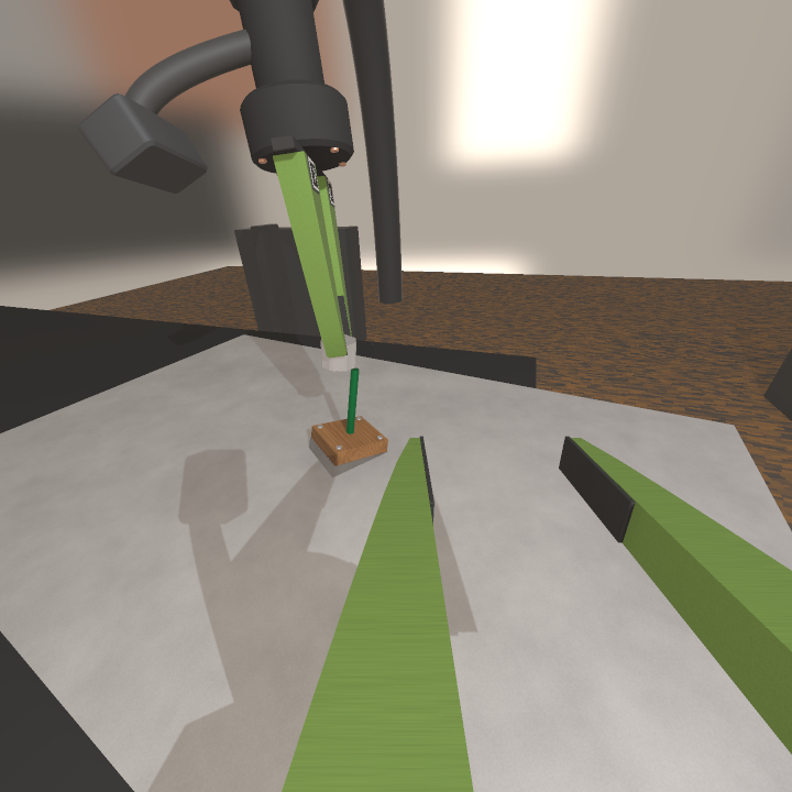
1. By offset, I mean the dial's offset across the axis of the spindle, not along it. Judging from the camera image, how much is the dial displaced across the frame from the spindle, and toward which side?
13.6 mm toward the left
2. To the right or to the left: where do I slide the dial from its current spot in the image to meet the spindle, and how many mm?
To the right, 13.6 mm
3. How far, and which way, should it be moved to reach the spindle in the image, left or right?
13.6 mm right
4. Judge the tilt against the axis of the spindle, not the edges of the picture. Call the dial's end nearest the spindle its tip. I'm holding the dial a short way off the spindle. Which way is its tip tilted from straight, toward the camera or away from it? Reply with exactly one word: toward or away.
away
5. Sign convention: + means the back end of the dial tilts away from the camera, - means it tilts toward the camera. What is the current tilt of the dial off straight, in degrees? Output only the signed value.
-4
